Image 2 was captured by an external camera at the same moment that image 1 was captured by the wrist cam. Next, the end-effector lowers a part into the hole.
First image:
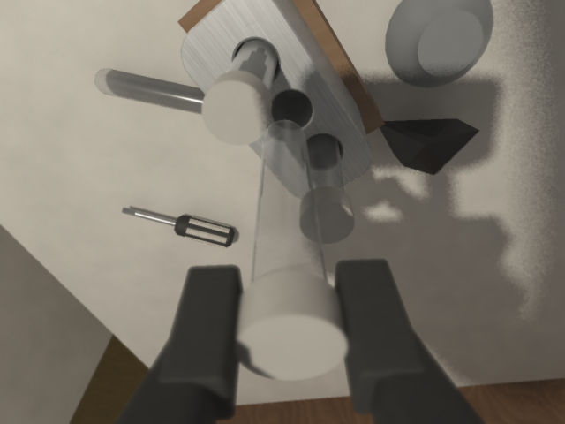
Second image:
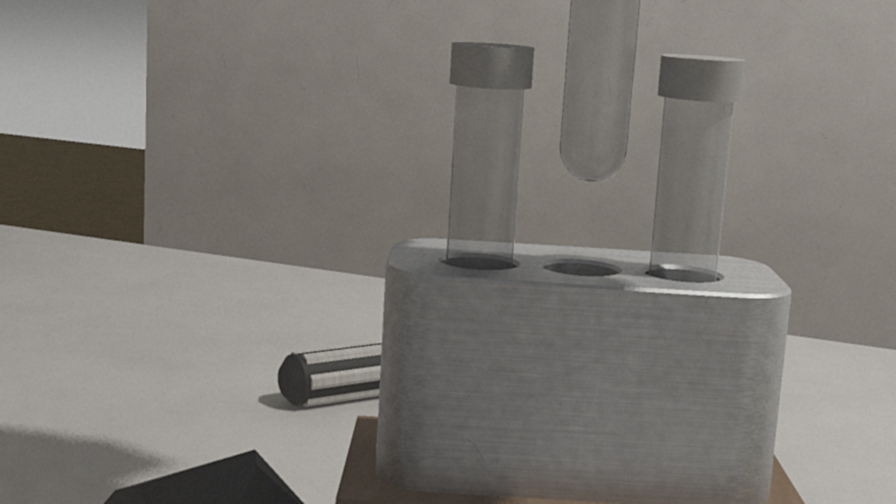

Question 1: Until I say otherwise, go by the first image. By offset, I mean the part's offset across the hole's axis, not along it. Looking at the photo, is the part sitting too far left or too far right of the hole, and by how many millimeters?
Too far left, 2 mm

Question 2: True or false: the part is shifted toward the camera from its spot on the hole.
False

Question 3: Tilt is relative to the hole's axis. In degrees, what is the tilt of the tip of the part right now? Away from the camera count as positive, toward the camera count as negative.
+3°

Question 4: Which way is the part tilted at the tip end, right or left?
Left

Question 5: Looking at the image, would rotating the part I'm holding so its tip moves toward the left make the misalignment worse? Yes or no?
Yes

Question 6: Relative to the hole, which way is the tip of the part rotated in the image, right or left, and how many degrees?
Left, 3 degrees
